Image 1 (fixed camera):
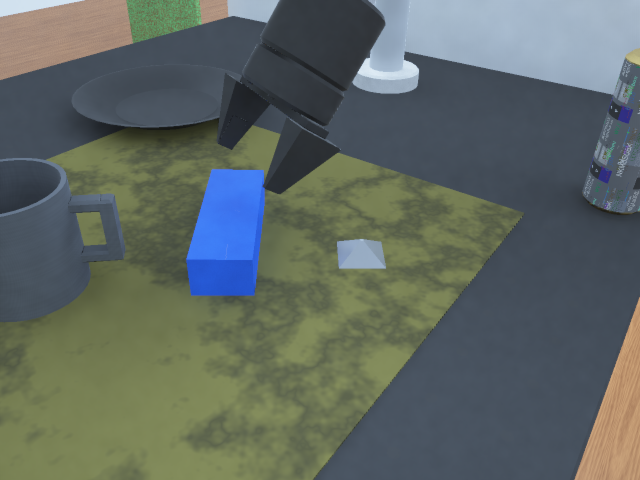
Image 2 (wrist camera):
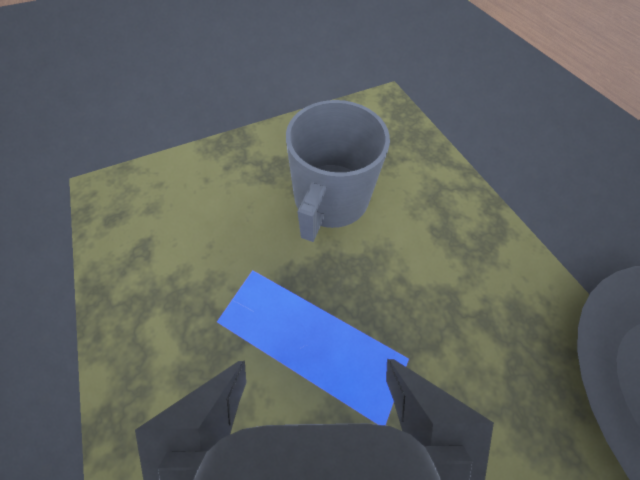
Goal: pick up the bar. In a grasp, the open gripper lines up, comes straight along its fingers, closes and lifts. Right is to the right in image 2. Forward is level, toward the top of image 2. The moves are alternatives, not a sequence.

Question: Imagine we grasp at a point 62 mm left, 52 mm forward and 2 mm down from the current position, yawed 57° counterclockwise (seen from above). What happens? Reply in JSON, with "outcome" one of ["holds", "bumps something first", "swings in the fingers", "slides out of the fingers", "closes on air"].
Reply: {"outcome": "closes on air"}

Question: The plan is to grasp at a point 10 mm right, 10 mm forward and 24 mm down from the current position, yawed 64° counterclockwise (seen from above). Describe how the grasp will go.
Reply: The fingers miss it, and close on air.

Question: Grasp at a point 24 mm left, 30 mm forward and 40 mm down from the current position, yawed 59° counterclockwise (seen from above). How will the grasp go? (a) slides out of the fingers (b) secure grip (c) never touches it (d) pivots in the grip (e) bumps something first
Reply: b

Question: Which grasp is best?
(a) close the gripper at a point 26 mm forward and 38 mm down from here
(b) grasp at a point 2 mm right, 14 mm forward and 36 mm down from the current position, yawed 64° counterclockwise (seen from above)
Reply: (b)

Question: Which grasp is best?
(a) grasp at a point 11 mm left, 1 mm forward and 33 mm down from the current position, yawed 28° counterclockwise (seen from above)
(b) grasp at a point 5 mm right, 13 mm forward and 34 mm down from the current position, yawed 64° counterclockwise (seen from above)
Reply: (b)

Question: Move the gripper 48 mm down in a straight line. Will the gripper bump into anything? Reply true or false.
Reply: true

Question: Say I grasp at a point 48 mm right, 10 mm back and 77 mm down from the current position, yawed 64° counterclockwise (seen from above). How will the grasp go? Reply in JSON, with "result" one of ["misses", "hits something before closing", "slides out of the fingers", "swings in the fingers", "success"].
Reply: {"result": "hits something before closing"}

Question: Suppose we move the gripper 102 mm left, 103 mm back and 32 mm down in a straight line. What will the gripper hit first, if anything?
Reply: Nothing

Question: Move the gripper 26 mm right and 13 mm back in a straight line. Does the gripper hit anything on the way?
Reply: No.
